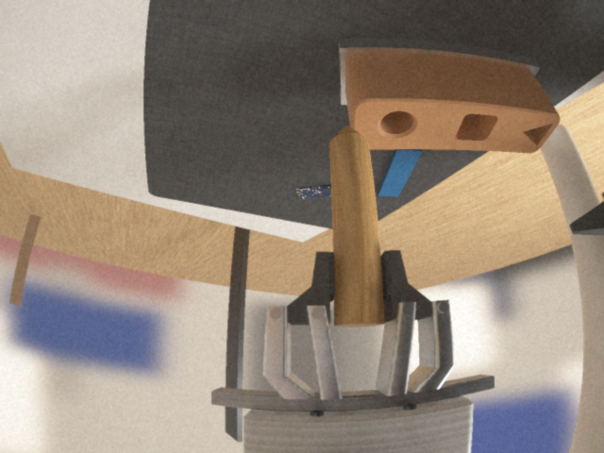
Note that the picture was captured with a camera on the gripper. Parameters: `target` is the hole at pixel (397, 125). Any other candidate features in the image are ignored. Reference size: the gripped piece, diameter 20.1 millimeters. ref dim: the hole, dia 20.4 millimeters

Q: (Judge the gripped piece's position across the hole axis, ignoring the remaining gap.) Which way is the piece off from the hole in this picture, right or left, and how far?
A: Left, 28.2 mm
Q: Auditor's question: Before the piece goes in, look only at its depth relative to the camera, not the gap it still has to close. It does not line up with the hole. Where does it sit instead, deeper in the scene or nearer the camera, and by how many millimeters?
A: Nearer the camera, 14.9 mm
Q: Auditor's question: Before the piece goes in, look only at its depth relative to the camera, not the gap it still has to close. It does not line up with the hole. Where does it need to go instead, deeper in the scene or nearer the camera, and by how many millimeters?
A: Deeper in the scene, 14.9 mm
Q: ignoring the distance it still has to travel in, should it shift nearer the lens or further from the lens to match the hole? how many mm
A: further from the lens, 14.9 mm
